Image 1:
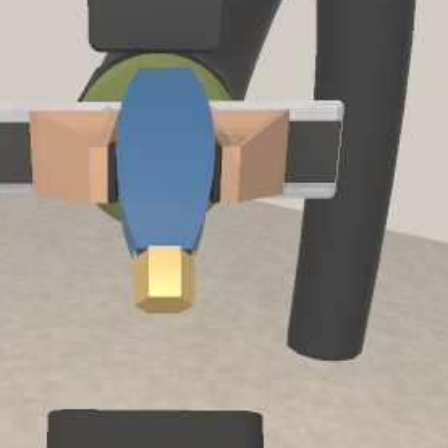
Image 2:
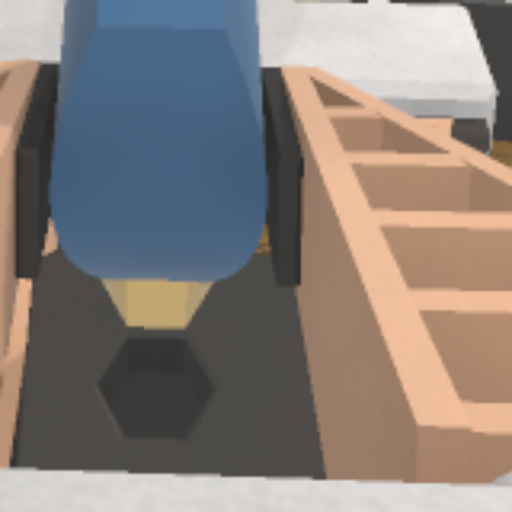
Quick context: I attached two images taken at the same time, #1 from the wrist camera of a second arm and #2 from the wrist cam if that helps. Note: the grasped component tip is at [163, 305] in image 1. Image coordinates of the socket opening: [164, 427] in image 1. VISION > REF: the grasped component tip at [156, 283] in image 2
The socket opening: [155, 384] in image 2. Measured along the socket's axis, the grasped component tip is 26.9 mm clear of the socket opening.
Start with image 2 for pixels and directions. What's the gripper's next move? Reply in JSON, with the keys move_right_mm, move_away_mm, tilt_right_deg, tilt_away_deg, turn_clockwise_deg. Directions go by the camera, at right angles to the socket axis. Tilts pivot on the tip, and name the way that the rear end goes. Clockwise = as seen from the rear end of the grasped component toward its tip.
{"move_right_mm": 0.0, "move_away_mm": 0.0, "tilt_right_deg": 0, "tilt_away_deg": 0, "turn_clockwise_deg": 0}
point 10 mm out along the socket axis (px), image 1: [164, 380]
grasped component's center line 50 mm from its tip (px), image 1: [163, 105]
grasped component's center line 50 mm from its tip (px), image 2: [160, 21]
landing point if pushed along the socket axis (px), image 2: [155, 384]
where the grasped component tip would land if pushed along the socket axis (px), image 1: [164, 427]
